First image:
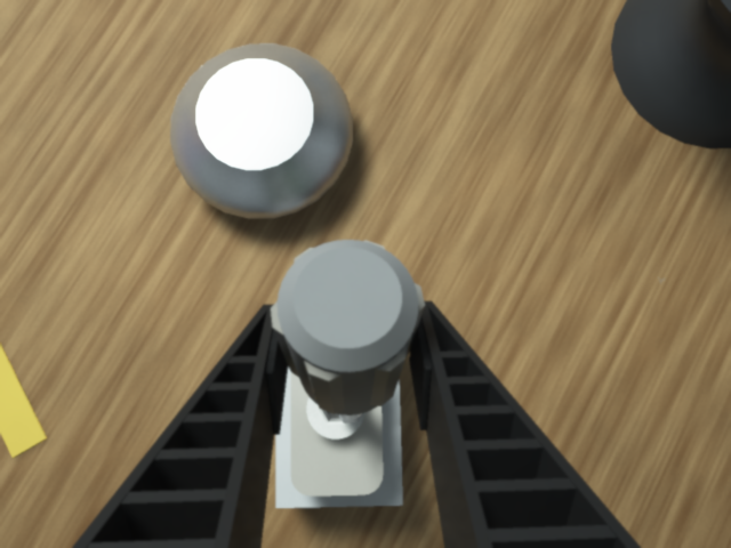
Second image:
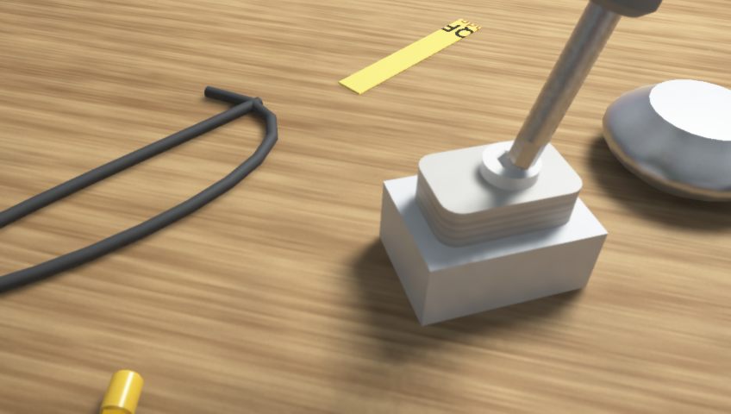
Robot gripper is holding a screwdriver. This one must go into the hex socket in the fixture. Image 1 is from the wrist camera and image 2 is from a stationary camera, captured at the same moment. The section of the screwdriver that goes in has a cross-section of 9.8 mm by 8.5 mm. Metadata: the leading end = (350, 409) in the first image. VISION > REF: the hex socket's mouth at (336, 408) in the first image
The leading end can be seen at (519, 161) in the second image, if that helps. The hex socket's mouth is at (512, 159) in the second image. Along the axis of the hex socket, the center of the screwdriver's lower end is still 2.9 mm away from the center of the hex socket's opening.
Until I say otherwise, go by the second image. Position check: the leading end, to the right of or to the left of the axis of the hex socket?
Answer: right

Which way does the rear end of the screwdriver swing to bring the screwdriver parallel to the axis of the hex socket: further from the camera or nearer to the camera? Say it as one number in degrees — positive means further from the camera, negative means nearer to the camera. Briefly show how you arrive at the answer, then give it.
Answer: If it were straight, the screwdriver would be seen about 54° from end-on
It's seen about 62° from end-on
Its rear end leans 62 - 54 = 8° further from the camera, so its leading end points nearer to the camera
Answer: -8

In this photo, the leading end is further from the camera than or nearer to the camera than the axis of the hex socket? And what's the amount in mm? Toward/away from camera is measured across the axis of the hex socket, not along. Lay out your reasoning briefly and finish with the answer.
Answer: Leading end at (519, 161), hex socket at (512, 159)
Gap along the axis ≈ 2.9 mm
Pushed straight in, it lands at (518, 168)
Its miss has a component of 7.3 px nearer to the camera
Scale that way ≈ 1.83 px/mm
Offset = 7.3 / 1.83 = 4.0 mm
Answer: nearer, 4.0 mm

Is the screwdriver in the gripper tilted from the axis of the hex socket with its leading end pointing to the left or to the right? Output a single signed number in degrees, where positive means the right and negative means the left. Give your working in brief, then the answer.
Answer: Leading end at (519, 161)
50 mm back along its center line: (599, 19)
If it were straight, that would be at (557, 16)
The difference has a component of 42.5 px to the right
At about 3.77 px/mm, that's 42.5 / 3.77 = 11.3 mm
Its rear end leans asin(11.3 / 50) = 13° that way, so its leading end points to the left
Answer: -13
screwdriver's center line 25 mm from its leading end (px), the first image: (349, 393)
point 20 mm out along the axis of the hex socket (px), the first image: (332, 414)
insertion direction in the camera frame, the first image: [0.00, 0.15, 0.99]
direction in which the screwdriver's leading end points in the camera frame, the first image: [-0.02, 0.40, 0.91]
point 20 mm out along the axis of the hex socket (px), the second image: (524, 109)
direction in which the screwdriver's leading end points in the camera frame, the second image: [-0.30, 0.74, 0.60]
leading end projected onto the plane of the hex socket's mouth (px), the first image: (350, 409)

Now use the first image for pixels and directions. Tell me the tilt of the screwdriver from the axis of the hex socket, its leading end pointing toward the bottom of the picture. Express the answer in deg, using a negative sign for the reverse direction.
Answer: 15

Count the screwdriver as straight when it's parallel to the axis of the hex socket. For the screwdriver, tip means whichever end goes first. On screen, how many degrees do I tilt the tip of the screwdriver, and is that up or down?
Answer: 15°, up
